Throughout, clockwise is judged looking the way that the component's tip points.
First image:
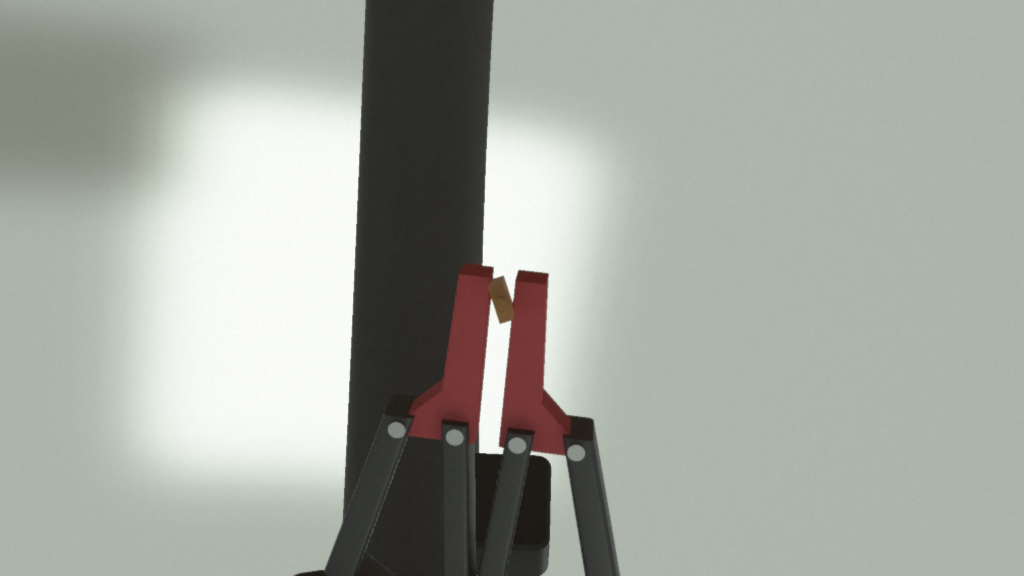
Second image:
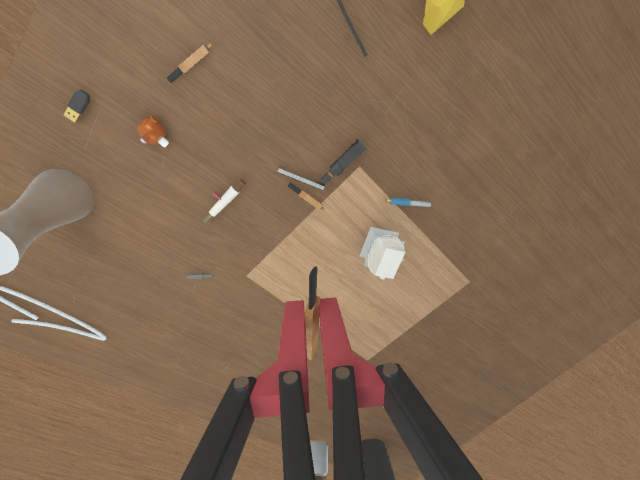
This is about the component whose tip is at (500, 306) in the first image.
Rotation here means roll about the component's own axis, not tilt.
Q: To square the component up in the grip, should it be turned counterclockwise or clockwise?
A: counterclockwise
